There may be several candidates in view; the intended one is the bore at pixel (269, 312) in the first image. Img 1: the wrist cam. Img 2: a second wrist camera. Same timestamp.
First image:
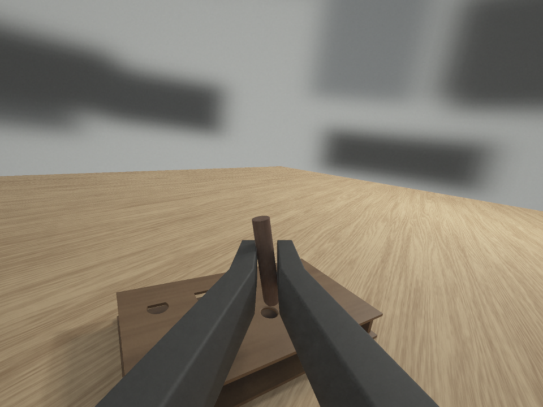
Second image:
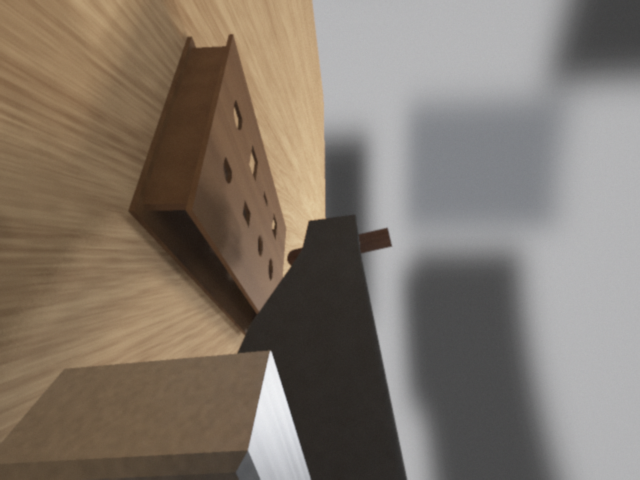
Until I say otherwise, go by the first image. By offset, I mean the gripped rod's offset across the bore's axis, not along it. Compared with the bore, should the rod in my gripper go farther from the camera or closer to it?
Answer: It should go farther from the camera.
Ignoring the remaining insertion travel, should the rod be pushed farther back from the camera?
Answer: Yes.
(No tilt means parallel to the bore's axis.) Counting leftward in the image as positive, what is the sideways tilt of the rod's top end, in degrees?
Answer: 14°
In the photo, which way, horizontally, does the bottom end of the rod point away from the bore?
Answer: Right
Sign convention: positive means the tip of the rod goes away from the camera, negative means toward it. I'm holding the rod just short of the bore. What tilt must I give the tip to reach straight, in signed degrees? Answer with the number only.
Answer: -2
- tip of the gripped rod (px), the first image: (272, 304)
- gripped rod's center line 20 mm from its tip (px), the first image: (267, 266)
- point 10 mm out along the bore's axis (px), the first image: (271, 295)
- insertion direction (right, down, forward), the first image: [-0.12, 0.96, 0.24]
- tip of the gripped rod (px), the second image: (287, 260)
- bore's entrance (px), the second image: (260, 245)
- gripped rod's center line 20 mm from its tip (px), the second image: (334, 249)
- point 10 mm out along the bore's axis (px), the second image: (282, 245)
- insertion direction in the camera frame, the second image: [-1.00, 0.02, 0.06]
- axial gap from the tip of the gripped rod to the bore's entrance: 14 mm
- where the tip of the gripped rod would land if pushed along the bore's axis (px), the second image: (254, 260)
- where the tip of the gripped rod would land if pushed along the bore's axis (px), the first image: (268, 330)
